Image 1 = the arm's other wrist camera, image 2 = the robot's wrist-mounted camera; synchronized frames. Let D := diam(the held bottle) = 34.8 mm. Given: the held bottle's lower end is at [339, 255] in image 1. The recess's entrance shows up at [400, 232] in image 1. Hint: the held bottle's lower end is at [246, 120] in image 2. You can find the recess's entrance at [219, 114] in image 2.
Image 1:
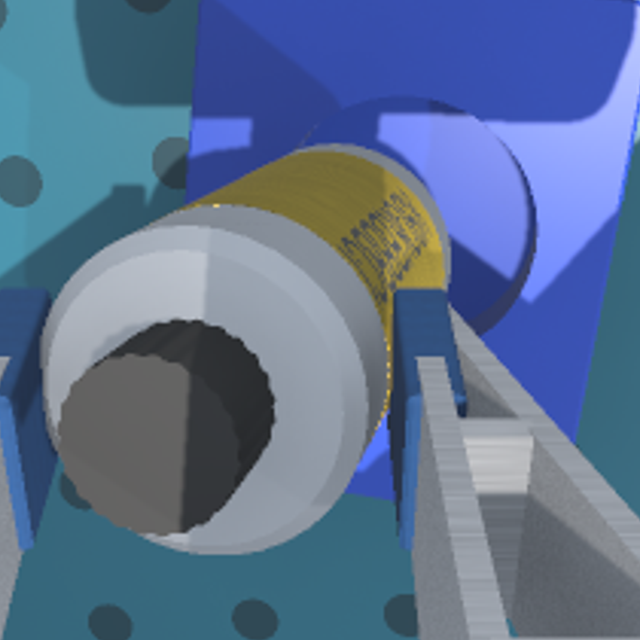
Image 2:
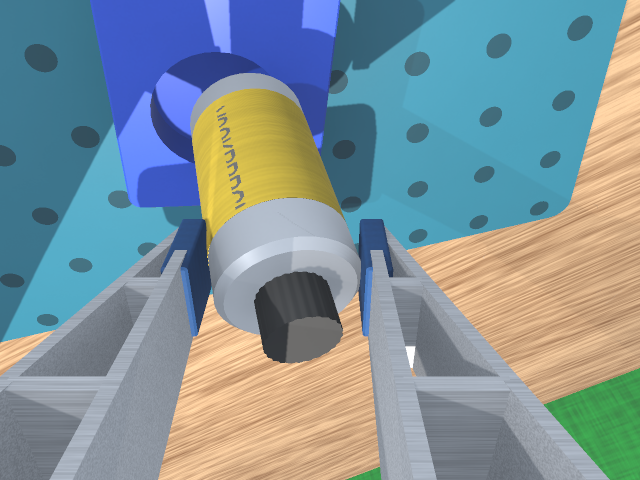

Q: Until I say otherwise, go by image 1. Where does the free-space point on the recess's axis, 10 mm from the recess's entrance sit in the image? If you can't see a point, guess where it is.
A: [394, 247]
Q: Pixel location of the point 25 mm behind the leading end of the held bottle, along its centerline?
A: [300, 294]
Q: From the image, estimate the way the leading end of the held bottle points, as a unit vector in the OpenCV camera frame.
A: [0.24, -0.27, 0.93]
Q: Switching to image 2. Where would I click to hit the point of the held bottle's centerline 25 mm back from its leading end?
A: [259, 171]
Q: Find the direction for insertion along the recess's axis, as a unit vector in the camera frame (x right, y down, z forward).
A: [-0.17, -0.70, 0.69]
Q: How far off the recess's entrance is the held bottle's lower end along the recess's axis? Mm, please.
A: 8.3 mm
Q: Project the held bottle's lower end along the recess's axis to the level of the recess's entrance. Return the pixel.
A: [244, 106]
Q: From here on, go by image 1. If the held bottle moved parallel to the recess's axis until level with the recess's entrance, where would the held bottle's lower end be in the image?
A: [347, 243]
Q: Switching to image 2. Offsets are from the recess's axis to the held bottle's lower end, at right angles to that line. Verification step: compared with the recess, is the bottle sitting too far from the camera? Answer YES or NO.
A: NO
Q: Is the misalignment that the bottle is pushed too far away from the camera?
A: No
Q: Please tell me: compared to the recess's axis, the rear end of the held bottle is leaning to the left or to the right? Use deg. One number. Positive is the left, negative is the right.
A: -4
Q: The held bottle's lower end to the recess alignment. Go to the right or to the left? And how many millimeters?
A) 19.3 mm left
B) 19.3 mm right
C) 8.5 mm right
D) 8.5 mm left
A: D
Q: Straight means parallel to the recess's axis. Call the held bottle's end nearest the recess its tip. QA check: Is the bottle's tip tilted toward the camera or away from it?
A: The tip is tilted 2° toward the camera.
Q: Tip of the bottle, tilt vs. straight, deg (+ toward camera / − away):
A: 2°
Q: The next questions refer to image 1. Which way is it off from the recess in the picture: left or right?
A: Left
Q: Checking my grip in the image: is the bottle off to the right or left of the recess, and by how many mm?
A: Left, 8.5 mm
